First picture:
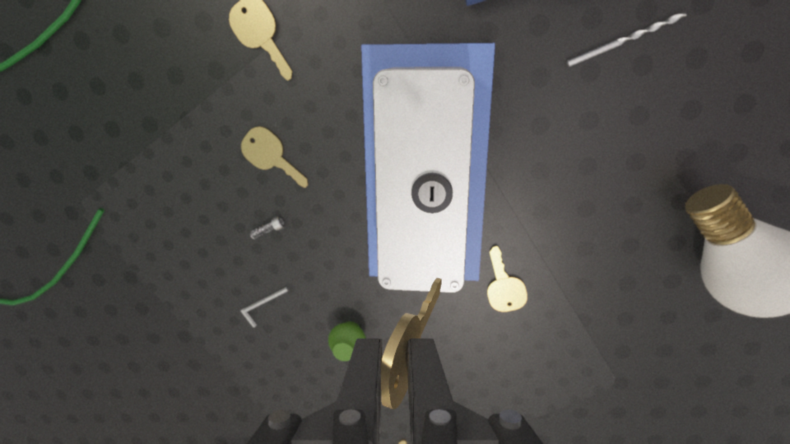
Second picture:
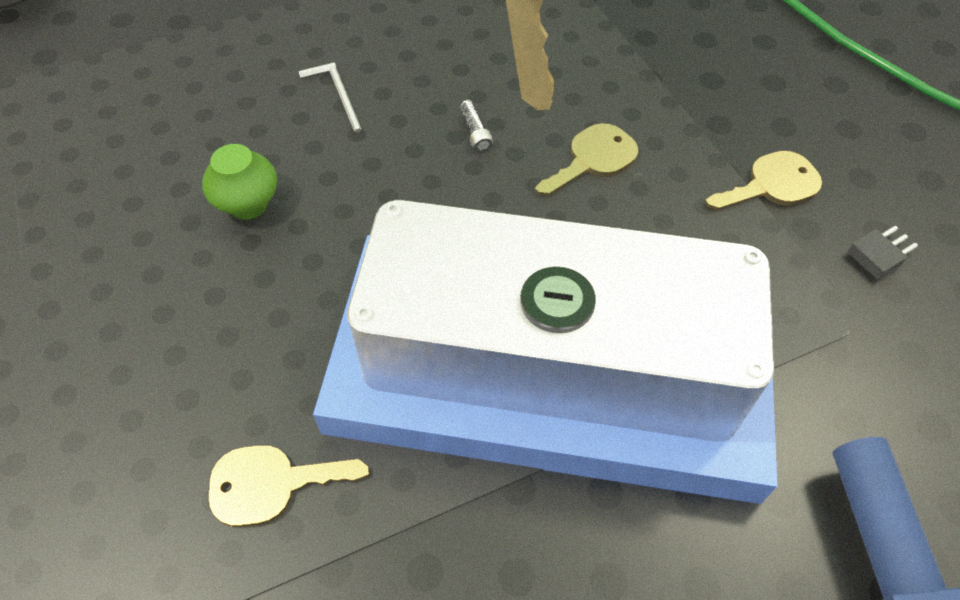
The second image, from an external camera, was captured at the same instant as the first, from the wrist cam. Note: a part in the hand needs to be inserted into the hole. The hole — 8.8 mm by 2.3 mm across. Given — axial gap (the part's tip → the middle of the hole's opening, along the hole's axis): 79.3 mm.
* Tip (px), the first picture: (439, 280)
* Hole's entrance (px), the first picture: (432, 194)
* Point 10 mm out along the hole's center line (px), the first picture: (431, 199)
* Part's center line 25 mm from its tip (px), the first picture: (416, 328)
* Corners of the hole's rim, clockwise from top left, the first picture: (430, 186), (434, 186), (433, 201), (429, 201)
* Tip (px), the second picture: (544, 107)
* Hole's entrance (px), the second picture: (558, 296)
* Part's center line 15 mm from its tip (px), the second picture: (534, 39)
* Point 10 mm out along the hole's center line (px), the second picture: (561, 277)
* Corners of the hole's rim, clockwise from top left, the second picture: (544, 290), (573, 295), (572, 301), (543, 297)
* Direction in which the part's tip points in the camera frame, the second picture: [0.18, 0.77, 0.61]
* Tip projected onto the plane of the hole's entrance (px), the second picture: (525, 307)
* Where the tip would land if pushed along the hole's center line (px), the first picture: (441, 210)
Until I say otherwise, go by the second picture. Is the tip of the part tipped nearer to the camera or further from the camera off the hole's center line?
Nearer
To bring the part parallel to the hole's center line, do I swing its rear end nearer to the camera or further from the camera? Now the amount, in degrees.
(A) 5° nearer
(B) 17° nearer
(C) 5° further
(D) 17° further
B
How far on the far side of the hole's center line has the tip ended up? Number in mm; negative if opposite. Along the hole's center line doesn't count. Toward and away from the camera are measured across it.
-5.4
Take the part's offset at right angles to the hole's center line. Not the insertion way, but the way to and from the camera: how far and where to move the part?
5.4 mm farther from the camera
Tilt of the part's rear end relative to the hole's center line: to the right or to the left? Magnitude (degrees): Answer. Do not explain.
13° left
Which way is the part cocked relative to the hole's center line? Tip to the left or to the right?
Right
